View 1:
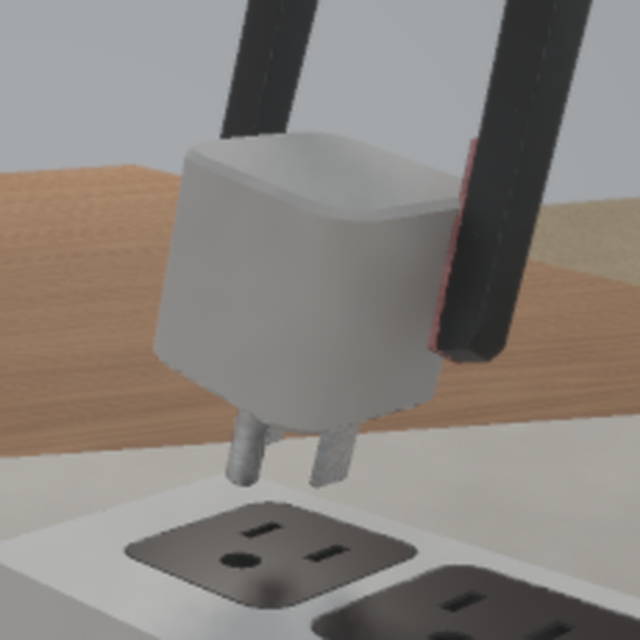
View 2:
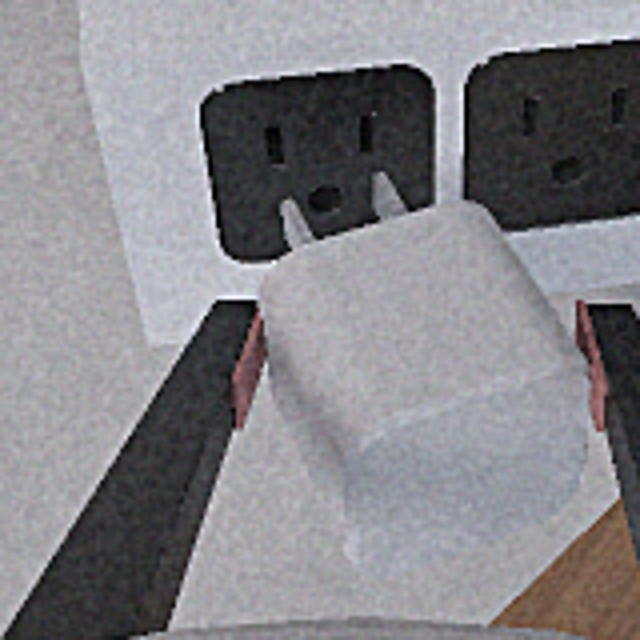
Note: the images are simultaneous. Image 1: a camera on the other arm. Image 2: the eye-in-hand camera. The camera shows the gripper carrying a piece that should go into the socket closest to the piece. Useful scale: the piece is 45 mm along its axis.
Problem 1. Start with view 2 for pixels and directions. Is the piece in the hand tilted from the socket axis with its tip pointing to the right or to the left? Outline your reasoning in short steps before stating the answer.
Tip at (335, 230)
30 mm back along its center line: (423, 388)
If it were straight, that would be at (368, 403)
The difference has a component of 57.3 px to the right
At about 8.23 px/mm, that's 57.3 / 8.23 = 7.0 mm
Its back end leans asin(7.0 / 30) = 13° that way, so its tip points to the left
Answer: left
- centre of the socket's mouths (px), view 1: (269, 550)
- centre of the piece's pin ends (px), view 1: (270, 471)
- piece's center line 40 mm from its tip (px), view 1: (327, 202)
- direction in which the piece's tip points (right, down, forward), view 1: [-0.11, 0.90, 0.42]
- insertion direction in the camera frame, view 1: [0.04, 0.97, 0.26]
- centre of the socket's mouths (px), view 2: (323, 170)
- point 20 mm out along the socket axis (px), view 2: (343, 272)
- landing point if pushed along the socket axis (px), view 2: (324, 170)
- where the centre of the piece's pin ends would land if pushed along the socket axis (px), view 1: (269, 550)

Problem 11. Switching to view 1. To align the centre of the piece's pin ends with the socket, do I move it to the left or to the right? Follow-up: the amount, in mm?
0.0 mm
